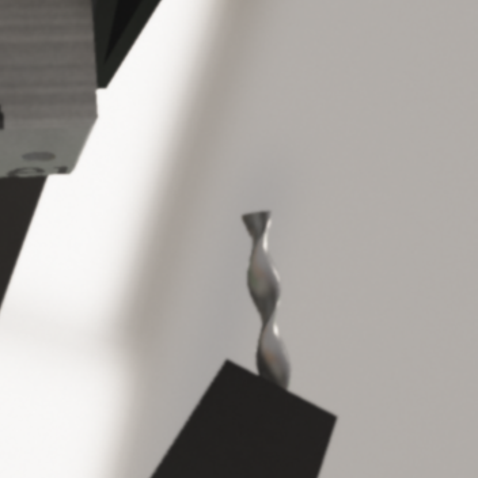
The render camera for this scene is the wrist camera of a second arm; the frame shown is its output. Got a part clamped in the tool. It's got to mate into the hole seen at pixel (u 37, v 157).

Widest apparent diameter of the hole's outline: 33 px
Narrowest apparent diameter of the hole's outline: 9 px
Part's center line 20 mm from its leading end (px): (271, 347)
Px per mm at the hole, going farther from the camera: 2.1
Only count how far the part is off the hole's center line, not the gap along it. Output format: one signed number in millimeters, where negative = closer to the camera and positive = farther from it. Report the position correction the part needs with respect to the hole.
-9
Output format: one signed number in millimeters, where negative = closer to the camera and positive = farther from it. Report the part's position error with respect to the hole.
9
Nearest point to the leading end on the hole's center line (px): (40, 217)
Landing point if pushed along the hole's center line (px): (249, 154)
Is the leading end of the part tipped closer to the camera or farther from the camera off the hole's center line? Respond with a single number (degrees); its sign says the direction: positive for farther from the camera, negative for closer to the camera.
0
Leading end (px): (256, 213)
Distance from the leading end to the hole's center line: 33 mm
